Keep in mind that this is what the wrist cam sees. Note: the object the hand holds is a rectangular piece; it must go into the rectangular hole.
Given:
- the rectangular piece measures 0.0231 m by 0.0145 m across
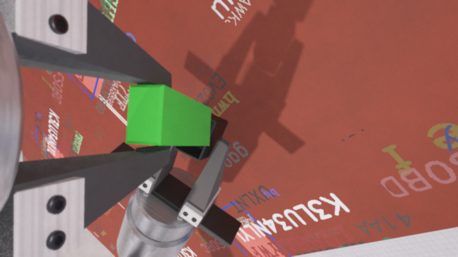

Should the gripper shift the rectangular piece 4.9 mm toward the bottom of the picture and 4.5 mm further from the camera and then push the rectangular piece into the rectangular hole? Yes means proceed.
No. Swing the rectangular piece's rear end 4.4° toward the bottom of the picture and 2.6° further from the camera, pivoting on its leading end. Twist it 22.6° clockwise, as seen from its rear end. Then make that move, and slide it straight in.

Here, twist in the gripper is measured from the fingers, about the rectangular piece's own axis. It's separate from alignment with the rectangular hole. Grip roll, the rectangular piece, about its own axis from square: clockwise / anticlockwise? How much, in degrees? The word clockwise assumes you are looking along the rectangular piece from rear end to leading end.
clockwise, 0.1°

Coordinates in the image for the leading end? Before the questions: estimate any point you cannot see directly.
[199, 126]

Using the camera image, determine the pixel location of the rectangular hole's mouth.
[194, 135]

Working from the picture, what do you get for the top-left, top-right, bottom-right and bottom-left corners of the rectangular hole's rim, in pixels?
[190, 111], [214, 122], [198, 159], [175, 147]

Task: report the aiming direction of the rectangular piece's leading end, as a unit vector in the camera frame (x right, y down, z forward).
[0.19, 0.06, 0.98]

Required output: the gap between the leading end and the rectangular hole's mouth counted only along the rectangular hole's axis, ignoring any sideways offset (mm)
2.0 mm

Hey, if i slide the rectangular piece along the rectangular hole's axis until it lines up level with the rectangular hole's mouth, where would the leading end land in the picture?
[200, 126]

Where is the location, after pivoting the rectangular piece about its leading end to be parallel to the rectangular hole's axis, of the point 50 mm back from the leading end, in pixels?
[163, 128]
